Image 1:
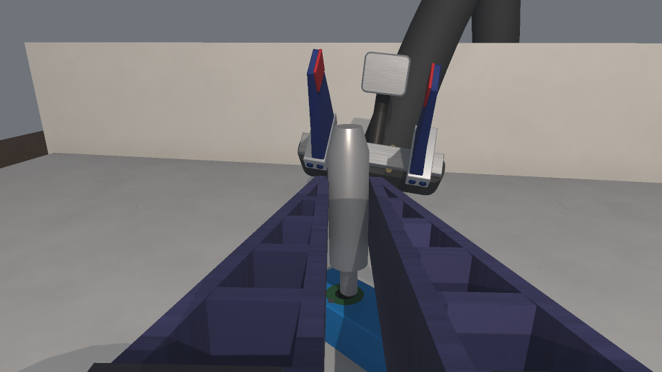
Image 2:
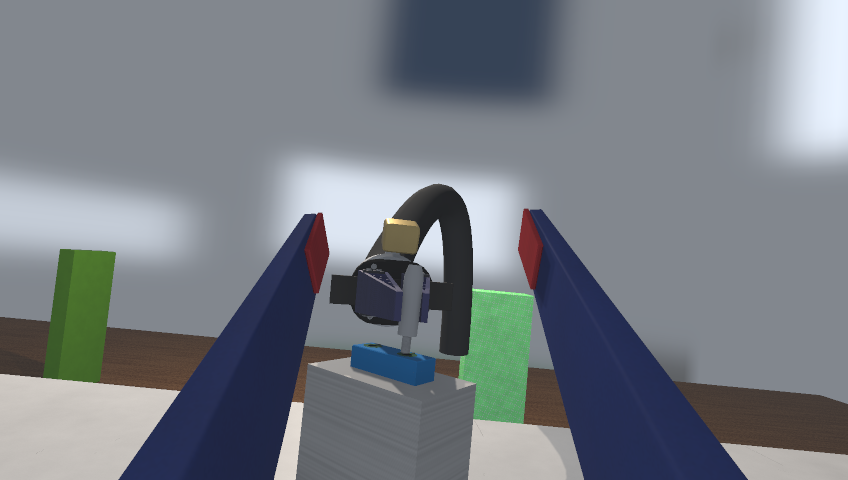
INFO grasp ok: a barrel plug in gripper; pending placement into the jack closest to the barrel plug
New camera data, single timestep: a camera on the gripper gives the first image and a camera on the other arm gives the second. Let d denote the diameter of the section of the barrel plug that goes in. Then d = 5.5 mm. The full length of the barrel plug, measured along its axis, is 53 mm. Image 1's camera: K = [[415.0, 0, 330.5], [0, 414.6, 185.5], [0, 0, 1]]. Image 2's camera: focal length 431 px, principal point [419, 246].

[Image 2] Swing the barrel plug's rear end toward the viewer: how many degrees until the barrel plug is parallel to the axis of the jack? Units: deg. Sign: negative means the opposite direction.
0

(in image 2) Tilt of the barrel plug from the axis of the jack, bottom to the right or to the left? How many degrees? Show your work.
Bottom at [405, 353]
50 mm back along its center line: [414, 270]
If it were straight, that would be at [413, 269]
The difference has a component of 1.7 px to the right
At about 1.66 px/mm, that's 1.7 / 1.66 = 1.0 mm
Its rear end leans asin(1.0 / 50) = 1° that way, so its bottom points to the left
=> Left, 1 degree

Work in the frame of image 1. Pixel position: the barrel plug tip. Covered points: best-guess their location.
[348, 293]

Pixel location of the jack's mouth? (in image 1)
[344, 293]

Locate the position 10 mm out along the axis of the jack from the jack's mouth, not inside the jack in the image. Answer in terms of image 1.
[345, 265]

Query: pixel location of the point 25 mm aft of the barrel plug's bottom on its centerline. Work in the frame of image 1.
[348, 220]

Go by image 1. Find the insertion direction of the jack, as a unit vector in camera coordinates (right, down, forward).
[0.00, 0.95, 0.31]

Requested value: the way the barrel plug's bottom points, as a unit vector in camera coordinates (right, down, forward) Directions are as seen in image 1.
[0.02, 0.95, 0.31]

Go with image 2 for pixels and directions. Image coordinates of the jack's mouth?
[407, 354]

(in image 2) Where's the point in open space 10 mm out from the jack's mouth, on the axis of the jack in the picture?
[408, 337]

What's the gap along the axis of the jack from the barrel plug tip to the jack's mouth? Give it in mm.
0.4 mm

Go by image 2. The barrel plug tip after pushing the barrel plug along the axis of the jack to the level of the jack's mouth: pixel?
[405, 354]

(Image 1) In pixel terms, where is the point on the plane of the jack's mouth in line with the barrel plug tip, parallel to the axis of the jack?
[348, 294]
